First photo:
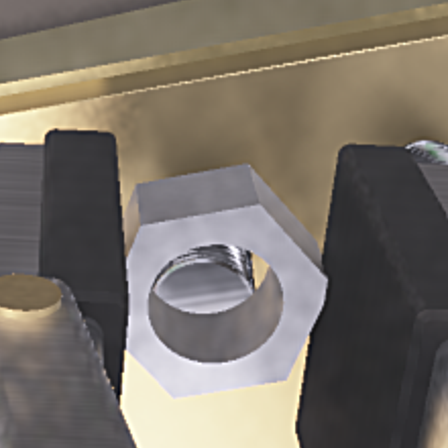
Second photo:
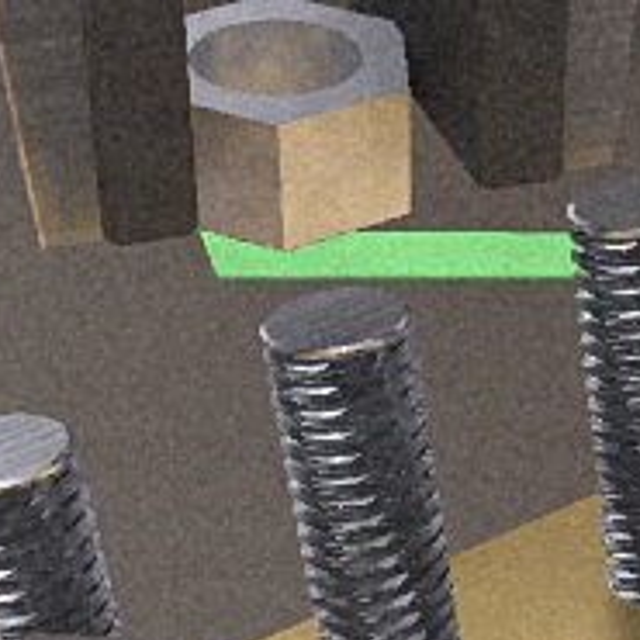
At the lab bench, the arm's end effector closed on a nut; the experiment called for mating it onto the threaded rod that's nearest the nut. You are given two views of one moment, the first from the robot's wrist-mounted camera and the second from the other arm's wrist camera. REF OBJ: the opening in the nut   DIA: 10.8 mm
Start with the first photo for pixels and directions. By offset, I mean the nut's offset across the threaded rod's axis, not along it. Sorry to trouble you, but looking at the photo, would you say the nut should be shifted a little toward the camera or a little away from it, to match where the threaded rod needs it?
away
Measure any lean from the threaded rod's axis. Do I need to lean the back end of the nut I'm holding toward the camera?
Yes.
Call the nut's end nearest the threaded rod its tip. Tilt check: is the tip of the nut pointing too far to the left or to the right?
left
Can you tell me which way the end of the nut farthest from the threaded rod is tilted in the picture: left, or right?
Right
